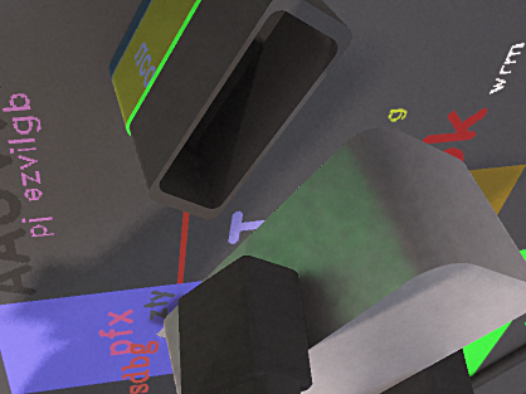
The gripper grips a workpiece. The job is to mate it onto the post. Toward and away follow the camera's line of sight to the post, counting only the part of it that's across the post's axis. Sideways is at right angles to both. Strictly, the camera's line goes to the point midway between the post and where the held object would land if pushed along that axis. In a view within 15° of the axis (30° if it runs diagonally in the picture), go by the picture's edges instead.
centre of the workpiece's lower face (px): [295, 257]
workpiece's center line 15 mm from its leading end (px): [326, 342]
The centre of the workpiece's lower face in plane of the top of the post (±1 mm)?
no
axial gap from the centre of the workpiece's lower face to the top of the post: 35 mm
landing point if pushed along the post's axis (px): [232, 134]
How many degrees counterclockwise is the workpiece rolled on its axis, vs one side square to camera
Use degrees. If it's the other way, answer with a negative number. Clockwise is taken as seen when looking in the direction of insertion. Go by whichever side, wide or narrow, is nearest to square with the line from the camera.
36.0
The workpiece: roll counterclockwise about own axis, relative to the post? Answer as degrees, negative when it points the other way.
0.5
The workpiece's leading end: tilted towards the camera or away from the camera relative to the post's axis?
towards
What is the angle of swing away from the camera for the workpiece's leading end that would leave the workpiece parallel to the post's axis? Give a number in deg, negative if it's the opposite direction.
7.4
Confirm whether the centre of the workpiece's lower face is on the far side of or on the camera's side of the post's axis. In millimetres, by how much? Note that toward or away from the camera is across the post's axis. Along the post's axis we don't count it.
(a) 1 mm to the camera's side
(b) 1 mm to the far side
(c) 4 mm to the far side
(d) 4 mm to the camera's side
b
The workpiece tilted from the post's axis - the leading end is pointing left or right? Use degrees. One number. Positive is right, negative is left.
5.5
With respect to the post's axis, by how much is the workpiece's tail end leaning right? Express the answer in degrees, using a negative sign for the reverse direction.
-5.5
